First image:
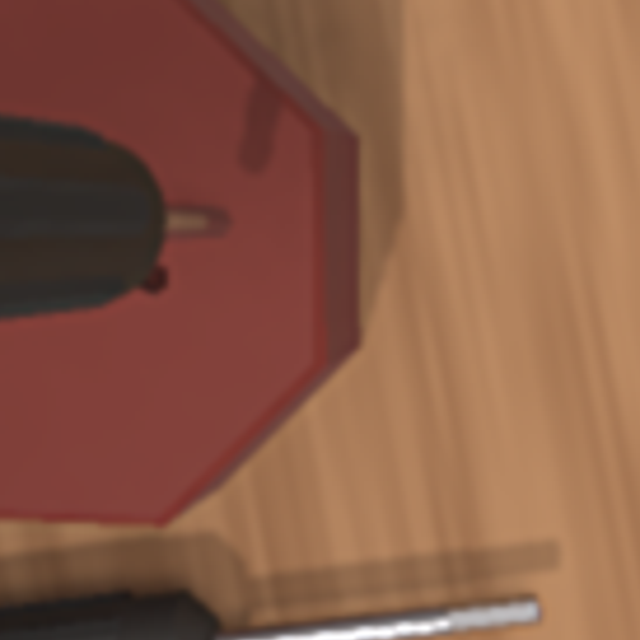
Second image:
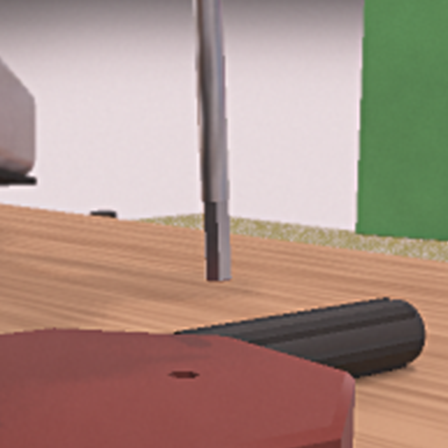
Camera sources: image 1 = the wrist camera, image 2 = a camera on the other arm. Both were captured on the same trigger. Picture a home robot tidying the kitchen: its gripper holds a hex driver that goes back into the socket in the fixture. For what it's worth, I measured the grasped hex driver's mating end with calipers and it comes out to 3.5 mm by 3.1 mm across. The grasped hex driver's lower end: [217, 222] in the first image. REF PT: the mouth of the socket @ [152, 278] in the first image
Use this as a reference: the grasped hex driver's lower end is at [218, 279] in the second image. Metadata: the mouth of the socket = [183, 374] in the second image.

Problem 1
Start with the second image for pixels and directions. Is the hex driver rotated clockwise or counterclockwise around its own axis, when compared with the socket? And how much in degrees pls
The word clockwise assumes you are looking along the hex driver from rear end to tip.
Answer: Unclear from this view: somewhere between 13° counterclockwise and 48° counterclockwise. I'd look again from closer, or from another side.

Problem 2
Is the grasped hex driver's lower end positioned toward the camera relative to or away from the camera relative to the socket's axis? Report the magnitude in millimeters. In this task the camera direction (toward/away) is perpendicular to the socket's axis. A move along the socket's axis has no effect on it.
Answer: 10.3 mm away

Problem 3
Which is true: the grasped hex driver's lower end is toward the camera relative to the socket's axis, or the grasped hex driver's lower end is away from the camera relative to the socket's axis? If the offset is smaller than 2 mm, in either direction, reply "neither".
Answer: away

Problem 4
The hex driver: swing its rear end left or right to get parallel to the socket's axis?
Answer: right

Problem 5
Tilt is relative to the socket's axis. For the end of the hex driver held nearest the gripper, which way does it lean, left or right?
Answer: left
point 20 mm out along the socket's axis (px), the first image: [102, 286]
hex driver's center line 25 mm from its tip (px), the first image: [141, 221]
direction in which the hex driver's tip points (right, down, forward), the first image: [0.37, 0.00, 0.93]
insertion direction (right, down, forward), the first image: [0.31, -0.01, 0.95]
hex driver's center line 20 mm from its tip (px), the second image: [212, 117]
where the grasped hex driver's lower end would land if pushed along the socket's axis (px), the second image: [217, 356]
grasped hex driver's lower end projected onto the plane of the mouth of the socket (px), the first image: [236, 220]
